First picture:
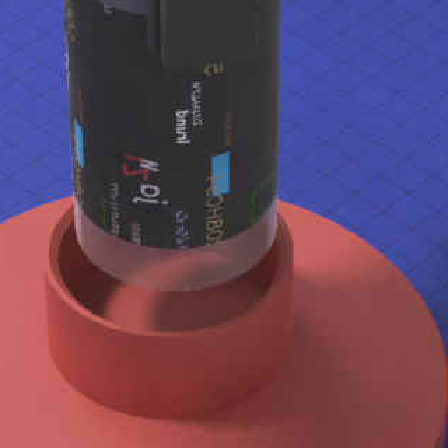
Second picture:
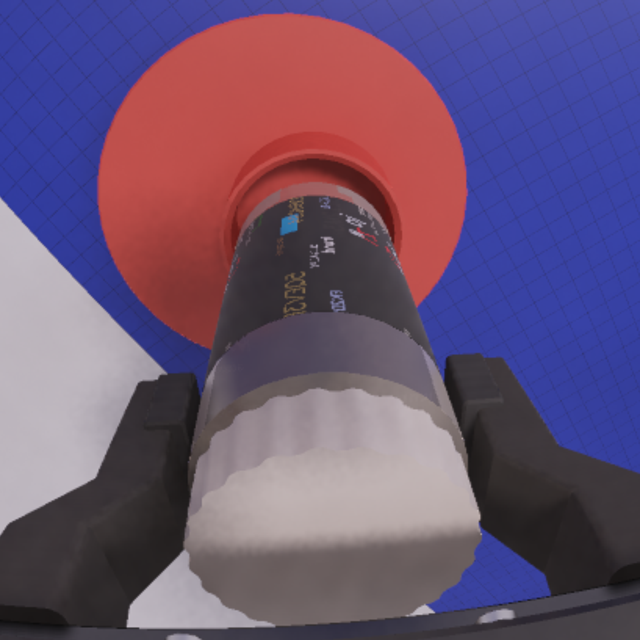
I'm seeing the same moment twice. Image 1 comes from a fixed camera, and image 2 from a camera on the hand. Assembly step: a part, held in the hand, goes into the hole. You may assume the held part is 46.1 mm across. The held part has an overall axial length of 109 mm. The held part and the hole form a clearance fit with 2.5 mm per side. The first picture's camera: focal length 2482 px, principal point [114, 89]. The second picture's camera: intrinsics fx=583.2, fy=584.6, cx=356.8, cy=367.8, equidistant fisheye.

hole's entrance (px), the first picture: [168, 249]
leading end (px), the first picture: [176, 228]
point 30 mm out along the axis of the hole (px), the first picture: [166, 148]
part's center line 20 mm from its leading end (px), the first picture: [174, 161]
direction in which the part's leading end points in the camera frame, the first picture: [0.03, 0.78, 0.62]
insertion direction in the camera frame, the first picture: [0.02, 0.78, 0.62]
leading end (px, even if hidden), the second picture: [313, 254]
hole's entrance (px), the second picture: [313, 240]
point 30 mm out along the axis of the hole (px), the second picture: [315, 283]
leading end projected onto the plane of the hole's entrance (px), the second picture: [313, 246]
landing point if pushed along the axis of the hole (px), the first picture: [176, 247]
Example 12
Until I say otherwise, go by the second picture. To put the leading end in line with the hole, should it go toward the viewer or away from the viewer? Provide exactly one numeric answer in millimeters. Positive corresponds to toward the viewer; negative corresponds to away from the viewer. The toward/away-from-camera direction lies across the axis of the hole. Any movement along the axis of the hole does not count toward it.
1.9
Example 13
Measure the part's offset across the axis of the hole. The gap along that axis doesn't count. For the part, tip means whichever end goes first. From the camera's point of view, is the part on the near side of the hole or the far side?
The far side.
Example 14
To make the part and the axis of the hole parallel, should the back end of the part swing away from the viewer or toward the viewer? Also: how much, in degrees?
0°
